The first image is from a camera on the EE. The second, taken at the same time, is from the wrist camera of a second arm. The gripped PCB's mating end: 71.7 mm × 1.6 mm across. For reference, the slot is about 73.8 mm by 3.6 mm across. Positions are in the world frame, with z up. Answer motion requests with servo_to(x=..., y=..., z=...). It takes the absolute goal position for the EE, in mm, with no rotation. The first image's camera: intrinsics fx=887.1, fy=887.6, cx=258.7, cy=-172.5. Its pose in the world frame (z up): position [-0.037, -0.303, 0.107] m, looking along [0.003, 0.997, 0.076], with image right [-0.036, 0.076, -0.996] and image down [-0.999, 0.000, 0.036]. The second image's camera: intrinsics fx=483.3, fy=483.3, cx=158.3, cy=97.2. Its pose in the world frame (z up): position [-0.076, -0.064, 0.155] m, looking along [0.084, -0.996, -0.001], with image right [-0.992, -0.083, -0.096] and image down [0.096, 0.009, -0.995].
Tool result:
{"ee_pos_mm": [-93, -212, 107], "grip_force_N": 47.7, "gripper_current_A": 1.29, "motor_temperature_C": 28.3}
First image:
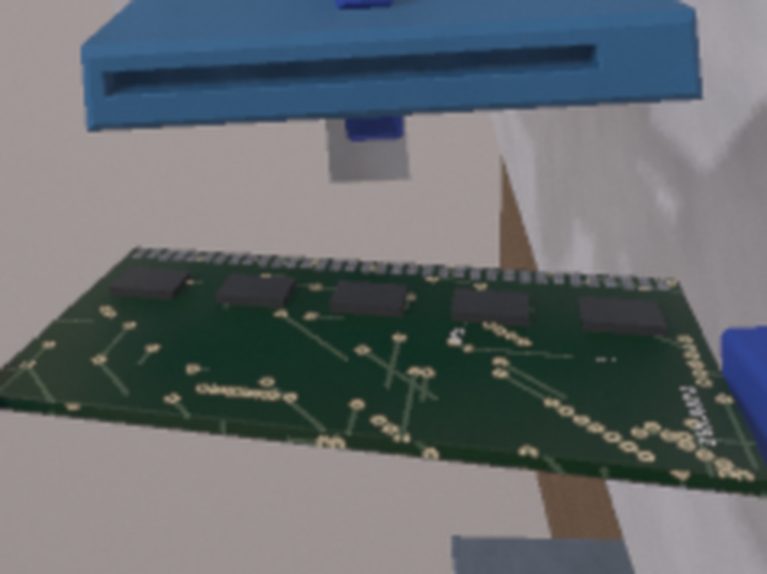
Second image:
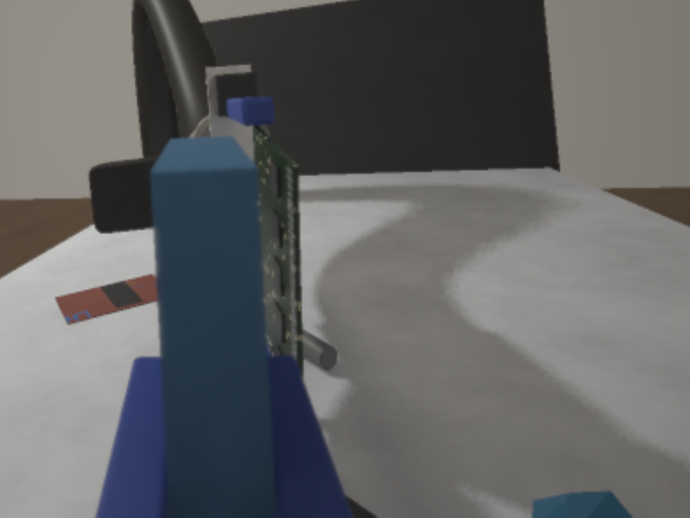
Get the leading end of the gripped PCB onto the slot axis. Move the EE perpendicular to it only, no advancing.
servo_to(x=-71, y=-212, z=111)
